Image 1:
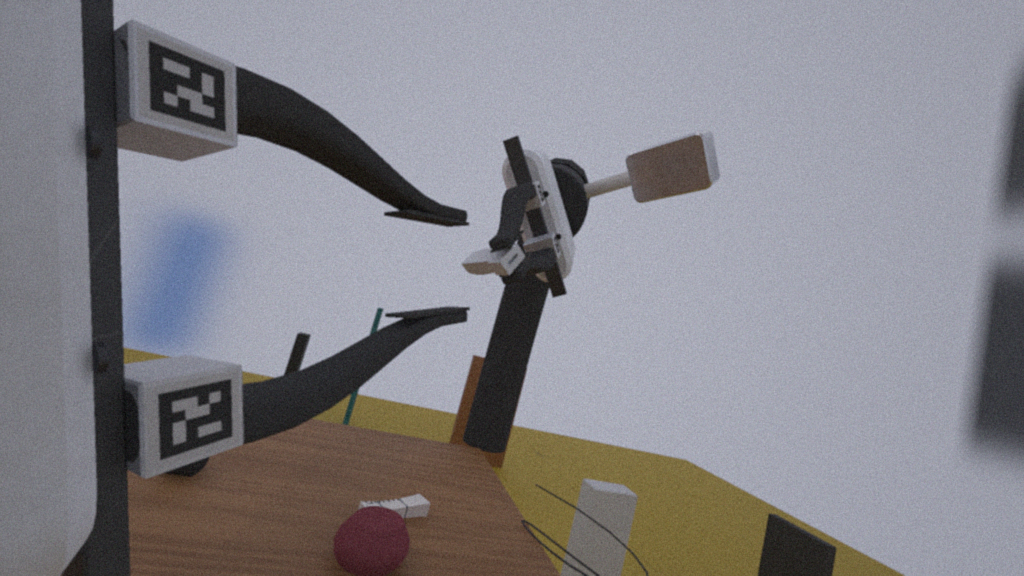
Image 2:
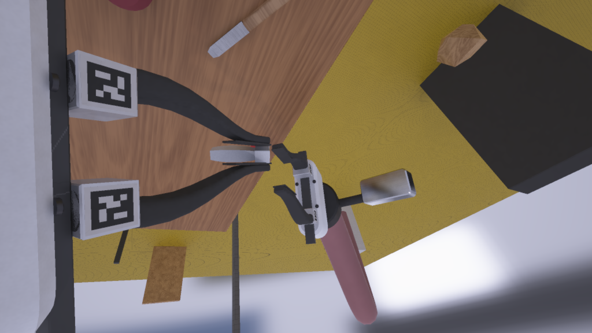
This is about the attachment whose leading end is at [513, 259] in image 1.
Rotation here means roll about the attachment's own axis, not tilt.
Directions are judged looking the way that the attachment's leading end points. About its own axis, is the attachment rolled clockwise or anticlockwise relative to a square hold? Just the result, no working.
clockwise
